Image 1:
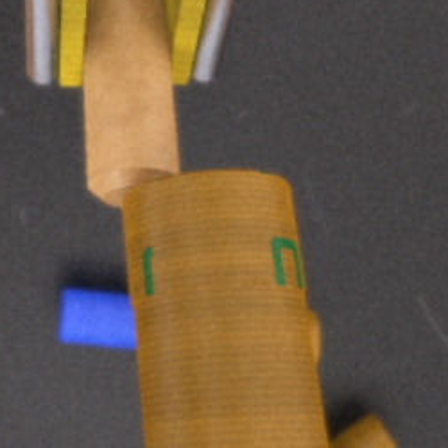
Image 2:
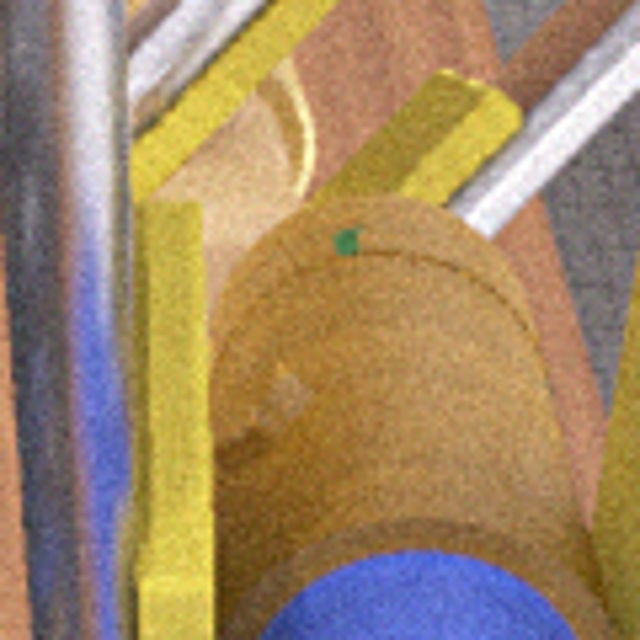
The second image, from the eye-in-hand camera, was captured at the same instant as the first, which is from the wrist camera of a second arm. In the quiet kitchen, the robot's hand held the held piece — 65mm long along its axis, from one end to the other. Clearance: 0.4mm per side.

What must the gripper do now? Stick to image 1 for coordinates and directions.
Tilt the held piece's rear end 5° towards the camera, pivoting on its leading end. Move the held piece 6.8 mm left and 2.5 mm away from the camera. Then push it straight on.
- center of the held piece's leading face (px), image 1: (204, 192)
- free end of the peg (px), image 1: (134, 197)
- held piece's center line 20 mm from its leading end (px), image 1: (231, 414)
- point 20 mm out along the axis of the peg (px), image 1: (148, 409)
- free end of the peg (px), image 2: (230, 306)
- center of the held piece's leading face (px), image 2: (370, 350)
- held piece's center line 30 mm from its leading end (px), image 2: (398, 584)
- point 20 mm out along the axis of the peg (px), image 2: (243, 409)
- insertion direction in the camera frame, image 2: [0.02, -0.35, 0.94]
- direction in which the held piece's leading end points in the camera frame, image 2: [0.05, -0.43, 0.90]
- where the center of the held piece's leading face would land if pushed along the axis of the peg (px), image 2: (369, 346)
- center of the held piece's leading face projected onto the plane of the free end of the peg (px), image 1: (203, 184)

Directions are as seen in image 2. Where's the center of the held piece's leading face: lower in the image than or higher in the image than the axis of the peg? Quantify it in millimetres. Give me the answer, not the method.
lower, 2.0 mm

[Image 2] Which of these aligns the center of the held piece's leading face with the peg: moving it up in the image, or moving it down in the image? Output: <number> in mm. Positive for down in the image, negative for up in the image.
-2.0
